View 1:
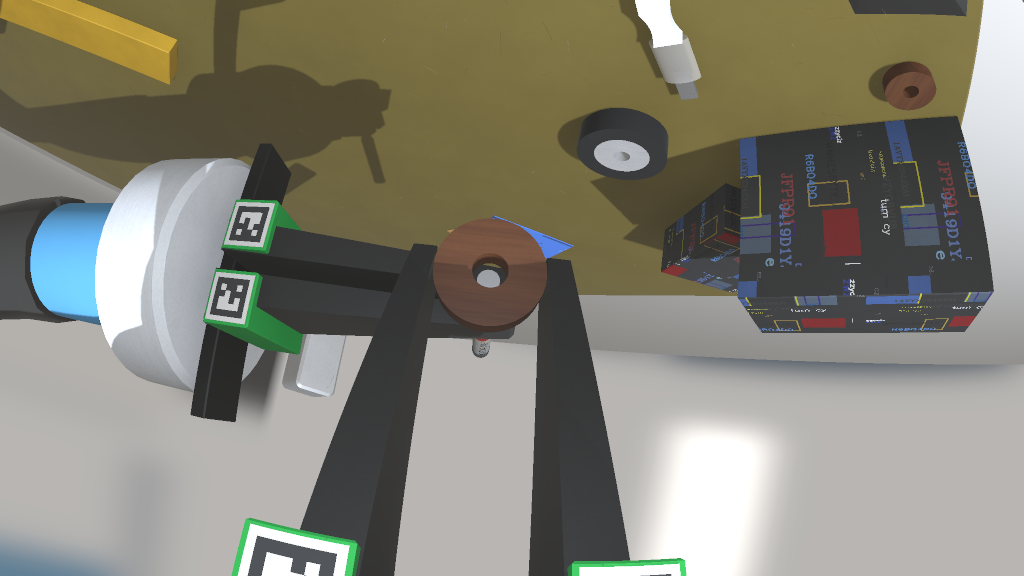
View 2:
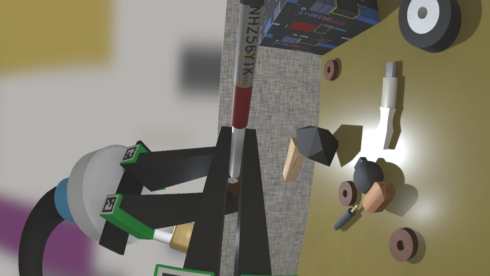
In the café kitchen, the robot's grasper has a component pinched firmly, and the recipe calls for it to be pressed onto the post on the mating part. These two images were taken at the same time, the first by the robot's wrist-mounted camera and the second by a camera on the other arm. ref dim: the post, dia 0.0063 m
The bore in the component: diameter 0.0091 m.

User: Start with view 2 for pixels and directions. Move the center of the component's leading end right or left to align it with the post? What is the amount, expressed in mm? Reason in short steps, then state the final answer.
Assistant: Leading end at [232, 177], post at [234, 173]
Gap along the axis ≈ 4.3 mm
Pushed straight on, it lands at [232, 173]
Its miss has a component of 1.9 px left
Scale that way ≈ 1.66 px/mm
Offset = 1.9 / 1.66 = 1.1 mm
Final answer: Right, 1.1 mm
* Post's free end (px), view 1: [488, 280]
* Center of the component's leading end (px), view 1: [489, 279]
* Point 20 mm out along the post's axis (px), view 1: [491, 252]
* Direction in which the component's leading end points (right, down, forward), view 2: [0.09, -0.68, -0.73]
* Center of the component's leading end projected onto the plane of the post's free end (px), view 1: [488, 284]
